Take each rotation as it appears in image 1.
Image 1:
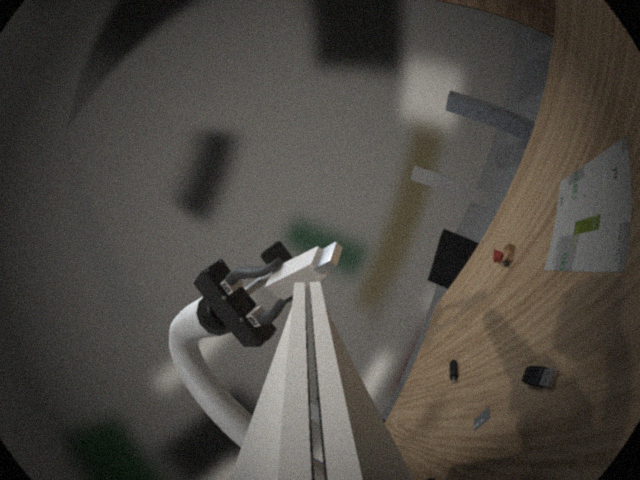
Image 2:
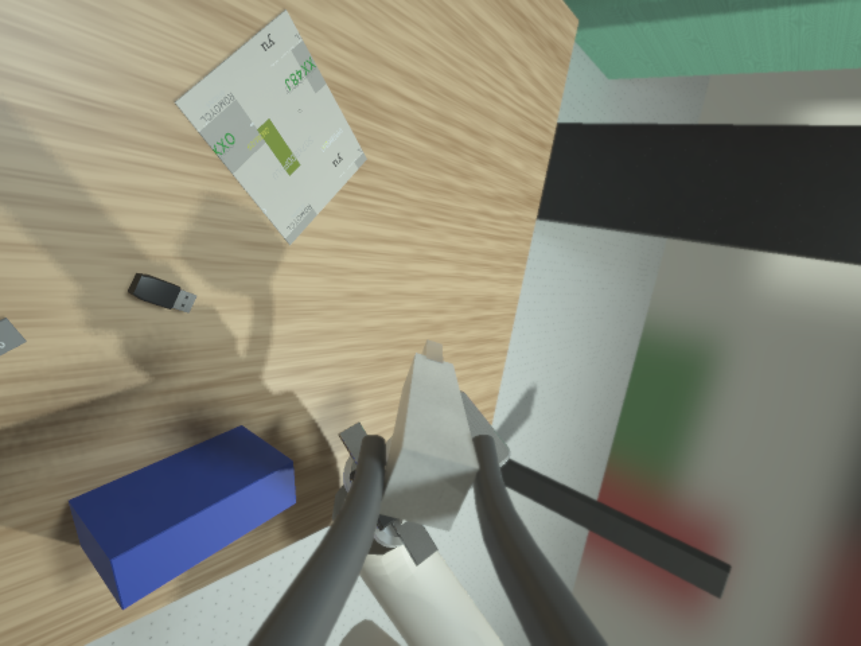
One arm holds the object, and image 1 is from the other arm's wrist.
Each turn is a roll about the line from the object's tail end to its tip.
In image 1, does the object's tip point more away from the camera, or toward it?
Toward

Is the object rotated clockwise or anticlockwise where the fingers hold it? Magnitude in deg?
Anticlockwise, 18.7 degrees

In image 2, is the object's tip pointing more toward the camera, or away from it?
Away
